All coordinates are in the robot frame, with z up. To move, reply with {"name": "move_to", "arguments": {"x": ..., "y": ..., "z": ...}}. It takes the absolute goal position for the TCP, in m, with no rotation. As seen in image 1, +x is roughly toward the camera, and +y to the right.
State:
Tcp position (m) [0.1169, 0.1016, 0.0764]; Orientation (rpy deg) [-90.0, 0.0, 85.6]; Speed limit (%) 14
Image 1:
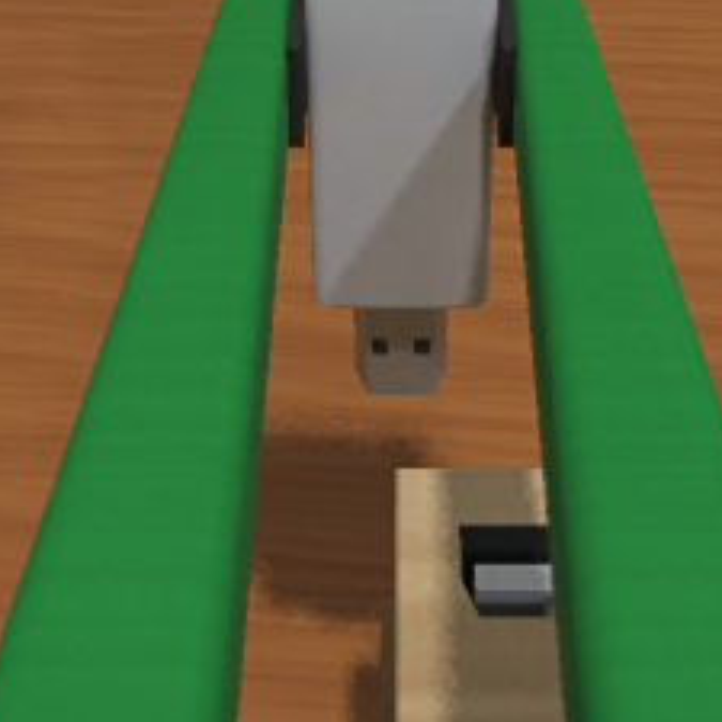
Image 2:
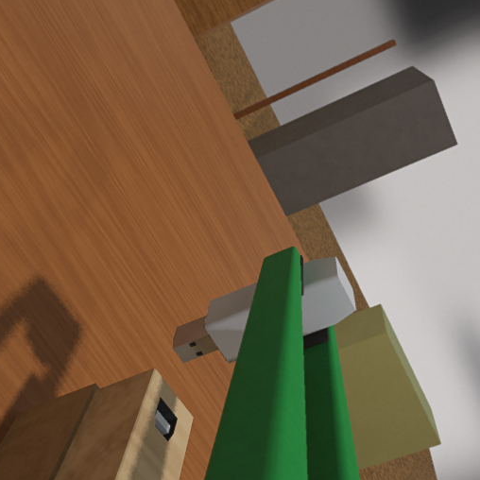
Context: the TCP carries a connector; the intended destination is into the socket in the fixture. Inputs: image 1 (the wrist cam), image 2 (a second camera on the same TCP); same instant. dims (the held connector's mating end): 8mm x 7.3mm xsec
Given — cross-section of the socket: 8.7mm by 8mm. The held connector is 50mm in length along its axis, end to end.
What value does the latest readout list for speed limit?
14%
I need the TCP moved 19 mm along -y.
{"name": "move_to", "arguments": {"x": 0.1169, "y": 0.0826, "z": 0.0764}}
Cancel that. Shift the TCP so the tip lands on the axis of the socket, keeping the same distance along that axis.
{"name": "move_to", "arguments": {"x": 0.1325, "y": 0.1096, "z": 0.0764}}
